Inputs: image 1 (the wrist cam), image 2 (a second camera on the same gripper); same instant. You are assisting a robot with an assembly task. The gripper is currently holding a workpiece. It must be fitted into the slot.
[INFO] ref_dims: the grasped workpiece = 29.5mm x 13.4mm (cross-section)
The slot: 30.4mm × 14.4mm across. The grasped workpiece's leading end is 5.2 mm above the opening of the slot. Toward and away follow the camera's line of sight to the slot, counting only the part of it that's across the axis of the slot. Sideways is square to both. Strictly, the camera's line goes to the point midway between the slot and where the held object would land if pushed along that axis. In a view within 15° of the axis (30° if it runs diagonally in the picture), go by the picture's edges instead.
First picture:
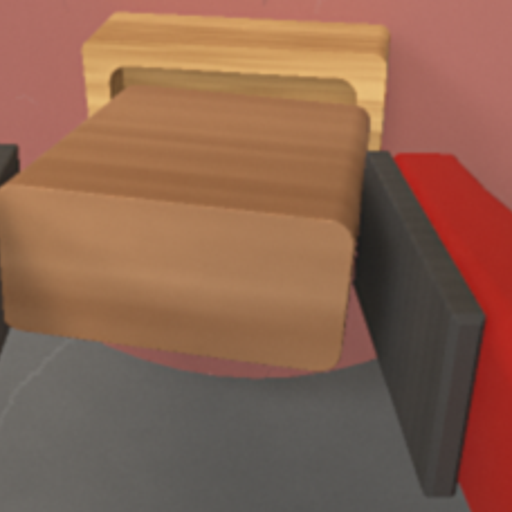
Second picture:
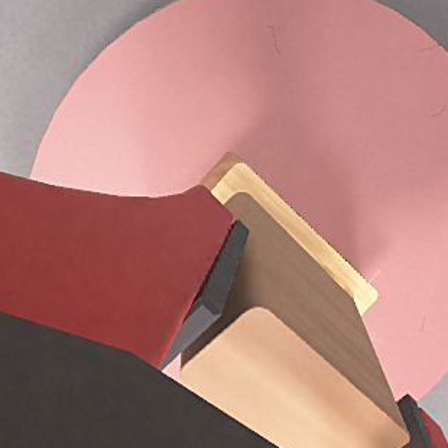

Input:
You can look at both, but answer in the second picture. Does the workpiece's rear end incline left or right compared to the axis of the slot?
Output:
left

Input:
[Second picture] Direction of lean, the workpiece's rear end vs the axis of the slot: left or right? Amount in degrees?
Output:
9 degrees left

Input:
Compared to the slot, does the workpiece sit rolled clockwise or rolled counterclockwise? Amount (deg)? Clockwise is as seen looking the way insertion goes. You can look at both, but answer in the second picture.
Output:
2 degrees clockwise

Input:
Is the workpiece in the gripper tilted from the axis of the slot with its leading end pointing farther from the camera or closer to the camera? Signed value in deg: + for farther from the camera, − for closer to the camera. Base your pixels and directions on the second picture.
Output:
-2

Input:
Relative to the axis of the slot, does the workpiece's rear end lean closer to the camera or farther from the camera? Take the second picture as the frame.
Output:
farther

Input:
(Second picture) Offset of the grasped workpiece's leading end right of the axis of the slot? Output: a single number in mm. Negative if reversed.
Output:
-0.2

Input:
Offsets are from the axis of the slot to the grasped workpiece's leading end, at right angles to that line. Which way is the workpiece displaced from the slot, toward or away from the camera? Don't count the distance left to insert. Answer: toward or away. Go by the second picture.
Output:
toward

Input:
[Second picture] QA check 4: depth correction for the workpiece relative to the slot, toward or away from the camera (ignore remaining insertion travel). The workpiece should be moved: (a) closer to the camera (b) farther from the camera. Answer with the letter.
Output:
b
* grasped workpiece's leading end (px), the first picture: (241, 150)
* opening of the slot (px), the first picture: (230, 127)
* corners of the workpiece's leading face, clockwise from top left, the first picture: (121, 82), (373, 106), (360, 216), (120, 190)
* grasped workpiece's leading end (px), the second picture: (275, 275)
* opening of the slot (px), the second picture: (276, 275)
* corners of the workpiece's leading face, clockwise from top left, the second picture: (182, 243), (242, 186), (359, 304), (303, 350)
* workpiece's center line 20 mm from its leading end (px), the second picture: (288, 338)
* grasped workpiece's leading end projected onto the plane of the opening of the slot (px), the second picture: (269, 265)
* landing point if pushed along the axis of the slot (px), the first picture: (248, 132)
